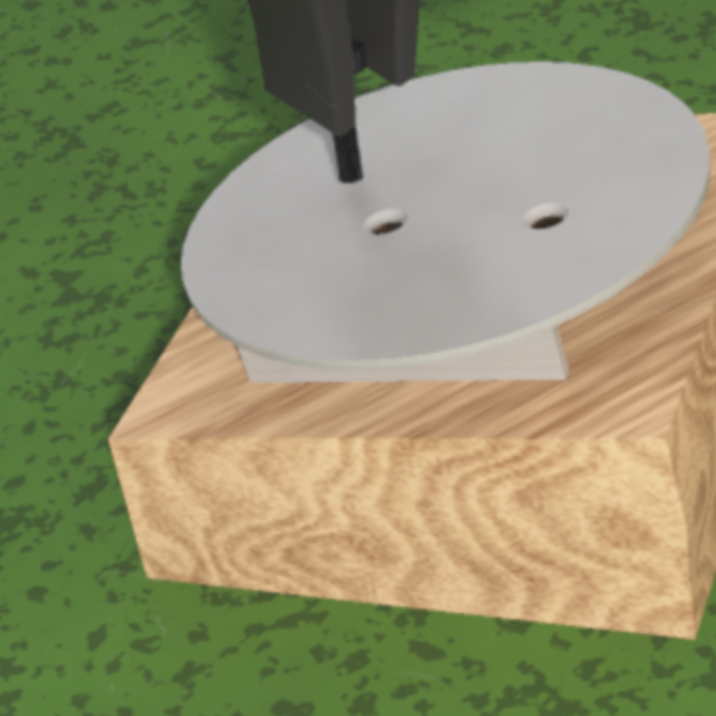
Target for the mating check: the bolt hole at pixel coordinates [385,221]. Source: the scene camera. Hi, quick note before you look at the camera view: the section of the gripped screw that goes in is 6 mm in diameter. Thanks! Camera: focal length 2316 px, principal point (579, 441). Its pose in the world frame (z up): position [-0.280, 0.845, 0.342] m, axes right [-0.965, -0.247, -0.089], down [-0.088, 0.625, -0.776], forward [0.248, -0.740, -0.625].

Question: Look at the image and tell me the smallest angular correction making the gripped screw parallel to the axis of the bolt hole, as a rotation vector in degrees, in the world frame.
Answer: [-10, 3, 1]
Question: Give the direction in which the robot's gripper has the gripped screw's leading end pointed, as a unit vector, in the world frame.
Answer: [-0.05, 0.18, -0.98]
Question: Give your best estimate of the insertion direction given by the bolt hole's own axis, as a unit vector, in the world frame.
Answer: [-0.12, 0.00, -0.99]
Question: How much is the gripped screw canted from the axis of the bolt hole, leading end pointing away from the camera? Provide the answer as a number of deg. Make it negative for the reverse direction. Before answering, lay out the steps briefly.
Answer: If it were straight, the gripped screw would be seen about 61° from end-on
It's seen about 69° from end-on
Its tail end leans 69 - 61 = 8° away from the camera, so its leading end points toward the camera
=> -8
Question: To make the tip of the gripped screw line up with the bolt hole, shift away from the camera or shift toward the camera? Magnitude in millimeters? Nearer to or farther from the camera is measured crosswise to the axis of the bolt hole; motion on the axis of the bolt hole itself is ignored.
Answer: toward, 18.9 mm
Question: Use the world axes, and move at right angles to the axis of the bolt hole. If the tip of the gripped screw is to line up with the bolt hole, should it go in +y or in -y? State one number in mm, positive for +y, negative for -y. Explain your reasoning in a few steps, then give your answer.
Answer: Move right ≈ 4.5 mm, along [-0.88, -0.46, 0.10]
Move away from the camera ≈ -18.9 mm, along [0.46, -0.89, -0.05]
y: 4.5 × -0.46 + -18.9 × -0.89 = 14.8 mm
=> 14.8
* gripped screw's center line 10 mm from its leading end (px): (345, 137)
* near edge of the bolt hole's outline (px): (387, 229)
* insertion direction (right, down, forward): [0.20, 0.78, 0.59]
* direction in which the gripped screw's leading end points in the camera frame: [0.09, 0.88, 0.47]
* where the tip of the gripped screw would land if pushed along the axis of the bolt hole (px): (353, 187)
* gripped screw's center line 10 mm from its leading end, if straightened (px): (339, 141)
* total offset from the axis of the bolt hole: 19.4 mm
